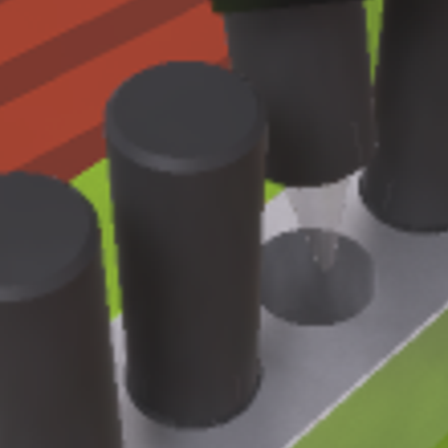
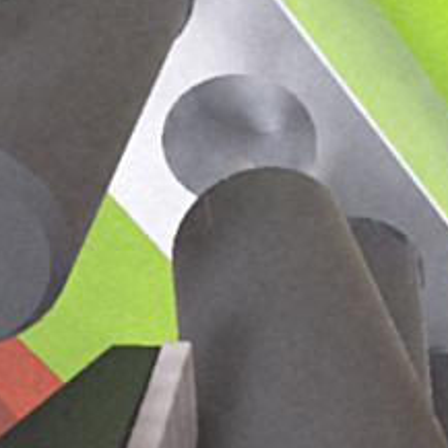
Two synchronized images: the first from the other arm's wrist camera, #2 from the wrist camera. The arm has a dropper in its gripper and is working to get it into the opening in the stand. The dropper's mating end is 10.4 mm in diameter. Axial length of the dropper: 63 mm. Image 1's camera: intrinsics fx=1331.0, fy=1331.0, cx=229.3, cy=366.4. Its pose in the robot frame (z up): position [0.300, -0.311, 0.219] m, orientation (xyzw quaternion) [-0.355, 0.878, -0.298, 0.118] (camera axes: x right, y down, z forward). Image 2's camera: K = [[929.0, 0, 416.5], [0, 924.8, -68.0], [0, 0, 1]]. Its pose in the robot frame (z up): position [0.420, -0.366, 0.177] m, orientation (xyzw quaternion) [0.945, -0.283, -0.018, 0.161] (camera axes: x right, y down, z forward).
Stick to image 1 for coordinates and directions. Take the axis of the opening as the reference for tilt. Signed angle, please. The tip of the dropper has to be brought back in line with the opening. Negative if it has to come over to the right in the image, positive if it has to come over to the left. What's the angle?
10°
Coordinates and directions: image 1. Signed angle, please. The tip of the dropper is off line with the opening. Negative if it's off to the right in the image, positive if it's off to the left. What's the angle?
-10°
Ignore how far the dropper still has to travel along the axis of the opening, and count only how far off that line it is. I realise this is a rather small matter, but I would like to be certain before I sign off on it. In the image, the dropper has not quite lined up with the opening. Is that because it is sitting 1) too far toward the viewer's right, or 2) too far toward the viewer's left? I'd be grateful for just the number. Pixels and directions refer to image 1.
1
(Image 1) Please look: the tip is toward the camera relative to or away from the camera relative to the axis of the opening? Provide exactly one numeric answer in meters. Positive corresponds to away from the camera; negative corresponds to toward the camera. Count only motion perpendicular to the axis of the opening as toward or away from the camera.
0.0006
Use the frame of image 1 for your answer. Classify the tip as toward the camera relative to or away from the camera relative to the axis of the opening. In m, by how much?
away, 0.0006 m
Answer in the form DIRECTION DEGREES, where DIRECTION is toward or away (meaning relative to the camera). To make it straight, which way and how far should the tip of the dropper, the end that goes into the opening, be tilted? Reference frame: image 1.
away 11
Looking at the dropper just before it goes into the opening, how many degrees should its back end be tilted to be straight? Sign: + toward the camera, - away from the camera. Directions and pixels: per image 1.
+11°
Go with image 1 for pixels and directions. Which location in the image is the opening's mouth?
[312, 275]
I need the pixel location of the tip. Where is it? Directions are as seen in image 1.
[326, 265]
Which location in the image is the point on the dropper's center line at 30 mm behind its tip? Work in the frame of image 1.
[301, 69]
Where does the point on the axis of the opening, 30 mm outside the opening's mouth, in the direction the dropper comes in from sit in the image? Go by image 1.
[326, 110]
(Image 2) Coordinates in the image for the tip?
[238, 164]
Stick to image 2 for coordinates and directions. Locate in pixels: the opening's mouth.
[239, 143]
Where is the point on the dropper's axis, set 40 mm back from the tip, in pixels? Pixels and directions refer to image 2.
[300, 393]
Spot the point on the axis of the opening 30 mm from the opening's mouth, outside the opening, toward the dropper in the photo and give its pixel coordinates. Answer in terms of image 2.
[196, 326]
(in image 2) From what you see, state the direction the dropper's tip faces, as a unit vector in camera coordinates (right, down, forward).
[-0.30, -0.20, 0.93]
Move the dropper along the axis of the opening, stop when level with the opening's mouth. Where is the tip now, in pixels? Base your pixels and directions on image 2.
[240, 156]
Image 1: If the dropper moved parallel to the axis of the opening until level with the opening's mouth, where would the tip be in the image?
[325, 273]
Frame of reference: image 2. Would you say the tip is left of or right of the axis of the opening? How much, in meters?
right, 0.0005 m
